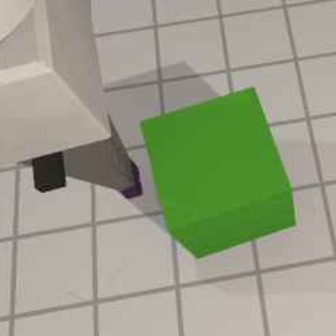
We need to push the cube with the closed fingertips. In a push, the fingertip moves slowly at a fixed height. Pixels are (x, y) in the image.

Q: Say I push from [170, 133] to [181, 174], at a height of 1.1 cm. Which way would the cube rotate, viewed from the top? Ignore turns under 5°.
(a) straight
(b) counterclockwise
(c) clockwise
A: b
